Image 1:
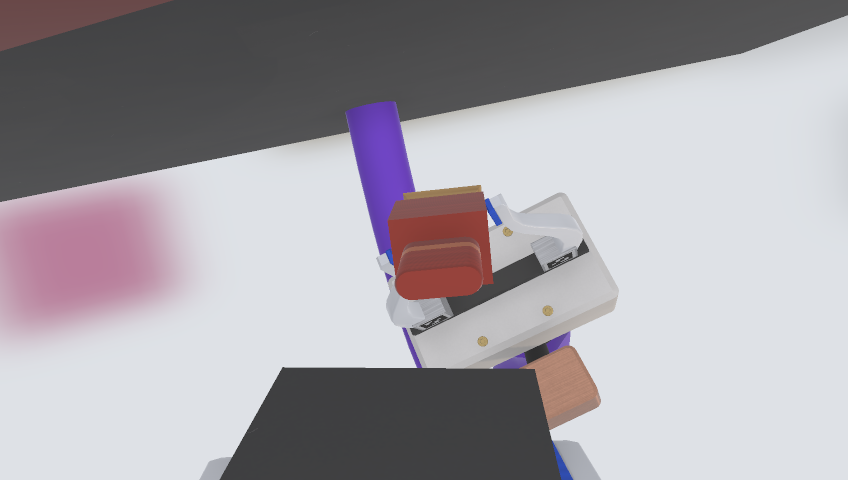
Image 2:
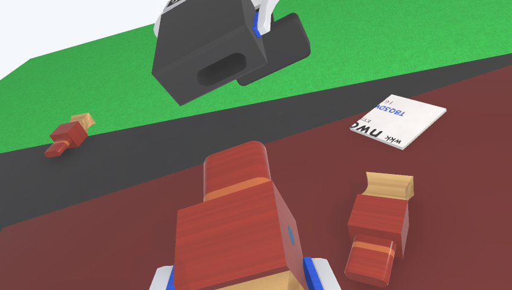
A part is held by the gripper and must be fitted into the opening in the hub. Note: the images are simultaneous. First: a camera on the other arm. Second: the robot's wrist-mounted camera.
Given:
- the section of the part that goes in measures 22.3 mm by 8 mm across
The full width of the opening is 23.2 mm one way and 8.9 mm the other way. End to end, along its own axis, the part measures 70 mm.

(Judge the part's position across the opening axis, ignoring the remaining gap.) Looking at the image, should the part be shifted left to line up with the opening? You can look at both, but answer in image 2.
Yes

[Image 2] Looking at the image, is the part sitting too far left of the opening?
No

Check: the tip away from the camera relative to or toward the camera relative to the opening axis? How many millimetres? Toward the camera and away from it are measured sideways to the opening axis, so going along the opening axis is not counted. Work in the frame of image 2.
Away, 5.2 mm

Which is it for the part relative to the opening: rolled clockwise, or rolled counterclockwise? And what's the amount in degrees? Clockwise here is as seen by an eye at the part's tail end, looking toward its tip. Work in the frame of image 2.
Clockwise, 5 degrees

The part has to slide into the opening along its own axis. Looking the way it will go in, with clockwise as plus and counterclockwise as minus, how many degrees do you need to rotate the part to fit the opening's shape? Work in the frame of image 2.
-5°

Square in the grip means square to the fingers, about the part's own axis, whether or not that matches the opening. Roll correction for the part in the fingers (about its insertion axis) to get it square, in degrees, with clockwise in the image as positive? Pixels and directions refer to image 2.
22°

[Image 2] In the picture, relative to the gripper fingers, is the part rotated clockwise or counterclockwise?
It's rotated counterclockwise.
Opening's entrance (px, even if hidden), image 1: [432, 403]
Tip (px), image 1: [438, 283]
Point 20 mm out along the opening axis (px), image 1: [436, 349]
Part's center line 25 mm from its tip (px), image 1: [441, 251]
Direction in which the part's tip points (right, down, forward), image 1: [-0.06, 0.31, -0.95]
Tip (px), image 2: [234, 155]
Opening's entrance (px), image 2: [221, 70]
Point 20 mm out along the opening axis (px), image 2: [223, 100]
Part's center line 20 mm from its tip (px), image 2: [238, 203]
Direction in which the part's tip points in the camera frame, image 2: [-0.09, -0.72, 0.69]
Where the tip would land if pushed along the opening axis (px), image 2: [227, 80]
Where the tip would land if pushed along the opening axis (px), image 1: [430, 375]

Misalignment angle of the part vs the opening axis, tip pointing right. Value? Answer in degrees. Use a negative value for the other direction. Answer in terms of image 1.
0

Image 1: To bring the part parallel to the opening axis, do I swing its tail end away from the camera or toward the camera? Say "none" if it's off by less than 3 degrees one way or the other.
none

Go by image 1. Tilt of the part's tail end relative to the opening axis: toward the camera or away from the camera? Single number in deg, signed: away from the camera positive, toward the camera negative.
0
